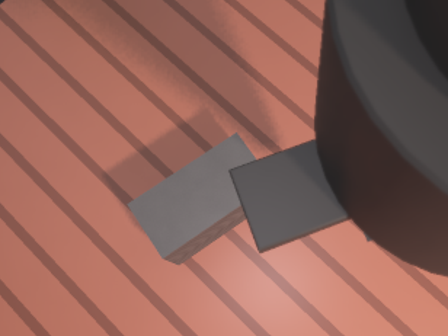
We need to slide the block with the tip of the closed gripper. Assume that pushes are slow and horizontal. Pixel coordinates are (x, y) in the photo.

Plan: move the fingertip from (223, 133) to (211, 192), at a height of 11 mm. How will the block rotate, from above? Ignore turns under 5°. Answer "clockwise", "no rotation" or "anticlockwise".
clockwise
